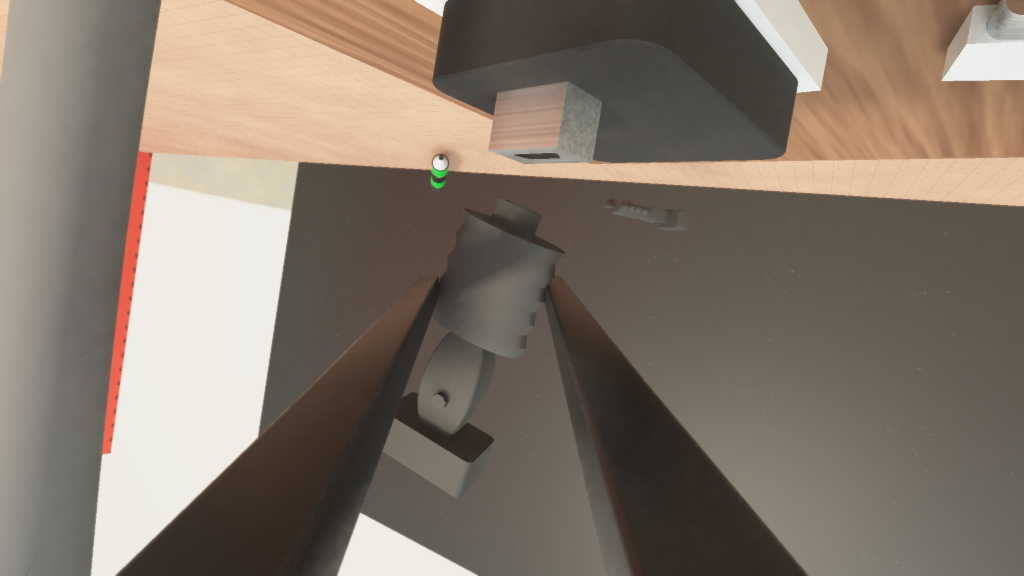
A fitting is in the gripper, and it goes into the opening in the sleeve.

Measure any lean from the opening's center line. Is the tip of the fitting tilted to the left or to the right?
The tip is tilted to the right.
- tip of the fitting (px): [521, 206]
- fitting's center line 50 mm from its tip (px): [453, 388]
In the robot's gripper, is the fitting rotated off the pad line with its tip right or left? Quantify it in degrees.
right, 19.7 degrees
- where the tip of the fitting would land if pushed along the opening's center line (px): [530, 154]
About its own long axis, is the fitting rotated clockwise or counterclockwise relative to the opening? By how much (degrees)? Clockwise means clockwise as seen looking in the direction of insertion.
clockwise, 24.4 degrees
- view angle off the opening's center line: 78.1 degrees
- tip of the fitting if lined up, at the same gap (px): [530, 208]
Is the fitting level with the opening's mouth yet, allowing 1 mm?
no
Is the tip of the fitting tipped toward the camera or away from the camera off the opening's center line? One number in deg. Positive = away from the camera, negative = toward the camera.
-13.8
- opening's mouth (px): [538, 156]
